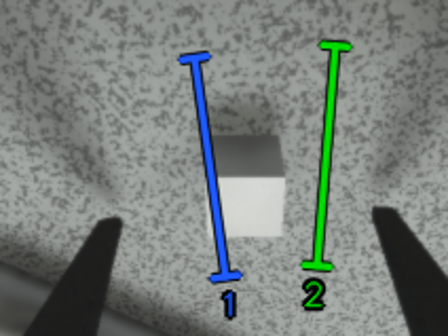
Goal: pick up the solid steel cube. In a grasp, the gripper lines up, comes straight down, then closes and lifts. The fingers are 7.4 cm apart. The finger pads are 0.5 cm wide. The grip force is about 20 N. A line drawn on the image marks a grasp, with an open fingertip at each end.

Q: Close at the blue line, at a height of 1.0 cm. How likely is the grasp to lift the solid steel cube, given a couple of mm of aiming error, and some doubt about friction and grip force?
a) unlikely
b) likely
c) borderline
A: b
